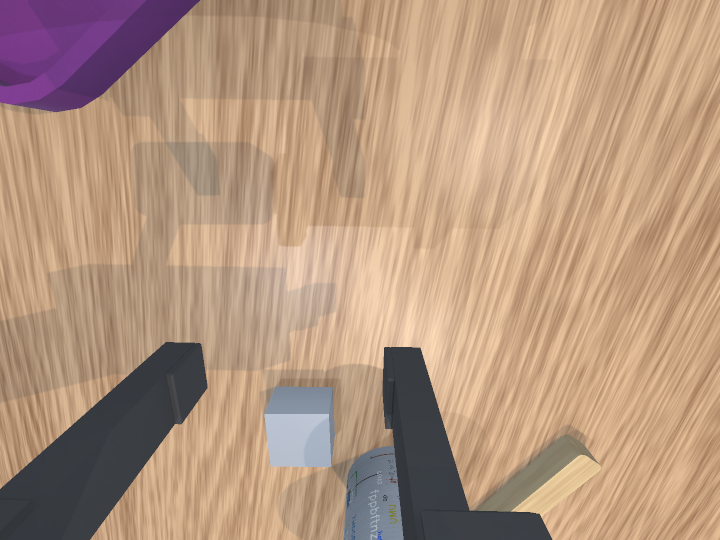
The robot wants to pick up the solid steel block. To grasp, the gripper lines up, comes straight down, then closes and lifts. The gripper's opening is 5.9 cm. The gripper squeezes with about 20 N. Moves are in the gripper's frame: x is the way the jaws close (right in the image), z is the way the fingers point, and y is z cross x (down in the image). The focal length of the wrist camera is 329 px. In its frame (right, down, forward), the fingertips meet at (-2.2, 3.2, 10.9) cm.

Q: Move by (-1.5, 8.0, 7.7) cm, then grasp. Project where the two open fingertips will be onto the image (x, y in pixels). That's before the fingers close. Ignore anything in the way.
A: (254, 403) and (347, 405)

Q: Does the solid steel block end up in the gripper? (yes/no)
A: yes
